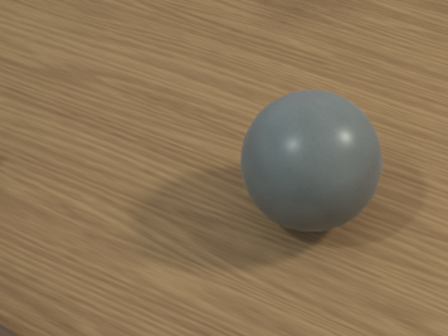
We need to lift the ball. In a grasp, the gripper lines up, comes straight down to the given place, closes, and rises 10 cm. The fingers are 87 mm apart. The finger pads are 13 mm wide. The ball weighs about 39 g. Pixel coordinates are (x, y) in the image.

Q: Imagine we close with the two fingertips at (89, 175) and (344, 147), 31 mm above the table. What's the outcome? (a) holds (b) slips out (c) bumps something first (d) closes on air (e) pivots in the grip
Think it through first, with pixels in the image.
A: Way in: a finger hits the ball at (347, 111).
Answer: c
